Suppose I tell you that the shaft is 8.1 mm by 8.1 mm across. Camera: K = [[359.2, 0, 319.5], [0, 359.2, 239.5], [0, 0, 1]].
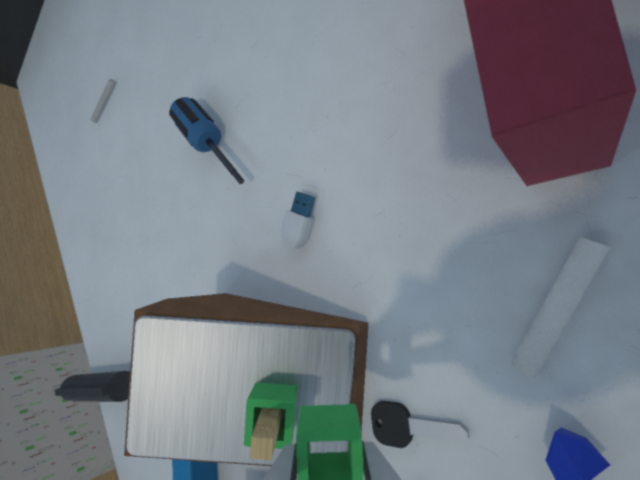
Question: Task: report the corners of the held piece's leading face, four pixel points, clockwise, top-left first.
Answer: [299, 405], [356, 403], [358, 460], [301, 462]

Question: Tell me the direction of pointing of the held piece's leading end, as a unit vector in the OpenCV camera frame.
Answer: [0.00, 0.01, 1.00]

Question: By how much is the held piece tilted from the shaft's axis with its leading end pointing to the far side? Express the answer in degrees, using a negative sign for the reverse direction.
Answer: 0

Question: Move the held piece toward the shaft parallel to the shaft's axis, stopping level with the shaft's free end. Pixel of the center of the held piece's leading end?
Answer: [328, 425]

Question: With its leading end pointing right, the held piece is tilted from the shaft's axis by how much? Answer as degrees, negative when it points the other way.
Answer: 0

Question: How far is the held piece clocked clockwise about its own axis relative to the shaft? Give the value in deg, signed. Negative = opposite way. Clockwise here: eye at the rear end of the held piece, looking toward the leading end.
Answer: -6

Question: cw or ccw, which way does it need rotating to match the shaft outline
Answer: cw

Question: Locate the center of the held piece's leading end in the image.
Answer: [328, 433]

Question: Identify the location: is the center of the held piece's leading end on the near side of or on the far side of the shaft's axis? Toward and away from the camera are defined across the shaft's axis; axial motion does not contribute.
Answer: near side

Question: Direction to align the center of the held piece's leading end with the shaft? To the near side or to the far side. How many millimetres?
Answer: 12.2 mm to the far side

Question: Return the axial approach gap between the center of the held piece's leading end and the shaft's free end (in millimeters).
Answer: 5.5

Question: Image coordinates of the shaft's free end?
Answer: [261, 448]
